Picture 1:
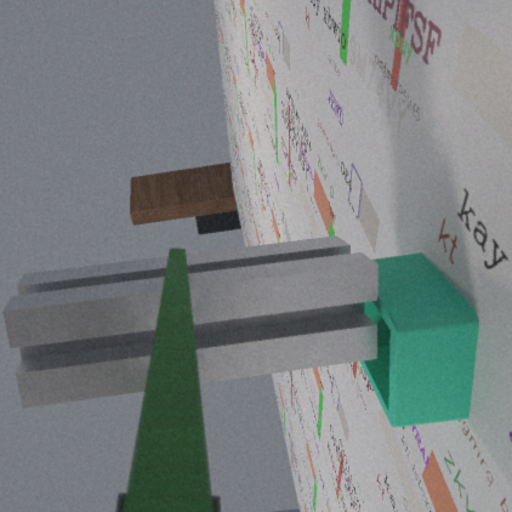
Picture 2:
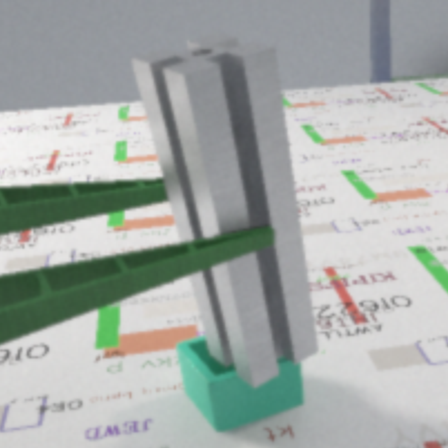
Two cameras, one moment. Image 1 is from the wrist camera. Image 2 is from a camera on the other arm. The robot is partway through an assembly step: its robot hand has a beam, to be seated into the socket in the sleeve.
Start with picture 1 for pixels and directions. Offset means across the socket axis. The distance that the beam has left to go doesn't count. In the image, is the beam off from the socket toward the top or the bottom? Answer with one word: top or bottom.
top
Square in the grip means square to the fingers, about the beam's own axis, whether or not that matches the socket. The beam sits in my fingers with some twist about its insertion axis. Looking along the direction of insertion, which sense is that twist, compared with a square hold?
Counterclockwise
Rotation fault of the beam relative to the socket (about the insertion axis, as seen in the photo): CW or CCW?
CCW
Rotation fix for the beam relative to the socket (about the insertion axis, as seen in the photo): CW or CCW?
CW
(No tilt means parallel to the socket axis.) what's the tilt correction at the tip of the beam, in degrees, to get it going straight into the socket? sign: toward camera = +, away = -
+8°
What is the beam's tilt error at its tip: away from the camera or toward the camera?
The tip is off by 8° away from the camera.
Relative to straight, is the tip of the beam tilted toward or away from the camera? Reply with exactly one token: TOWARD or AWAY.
AWAY
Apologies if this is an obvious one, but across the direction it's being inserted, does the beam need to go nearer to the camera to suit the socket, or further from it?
further
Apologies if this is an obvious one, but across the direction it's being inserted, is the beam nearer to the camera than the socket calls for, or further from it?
nearer
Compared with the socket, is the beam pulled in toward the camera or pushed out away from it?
Pulled in
